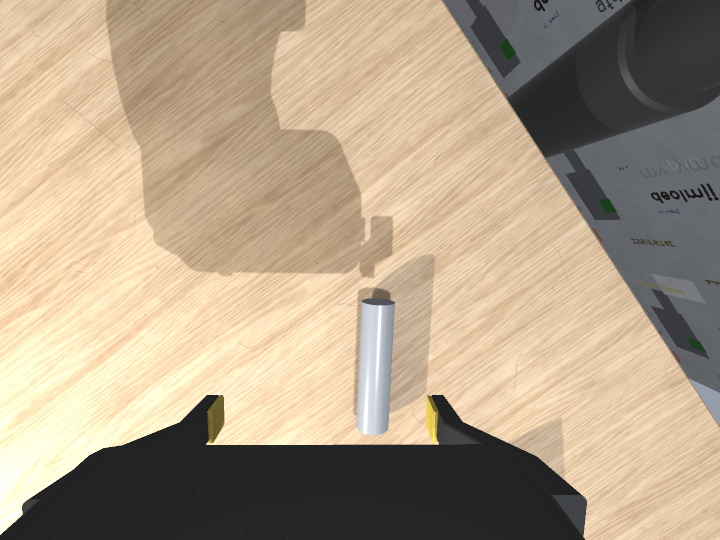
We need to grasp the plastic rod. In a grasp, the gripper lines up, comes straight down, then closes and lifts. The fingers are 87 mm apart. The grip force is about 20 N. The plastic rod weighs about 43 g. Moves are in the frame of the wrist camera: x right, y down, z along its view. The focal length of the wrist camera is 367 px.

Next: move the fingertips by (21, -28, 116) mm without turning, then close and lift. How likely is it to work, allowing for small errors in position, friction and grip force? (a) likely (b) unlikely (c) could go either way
a

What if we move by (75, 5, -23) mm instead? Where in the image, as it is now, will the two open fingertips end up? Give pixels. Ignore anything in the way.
(406, 448) and (638, 447)

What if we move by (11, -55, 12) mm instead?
(258, 279) and (445, 281)
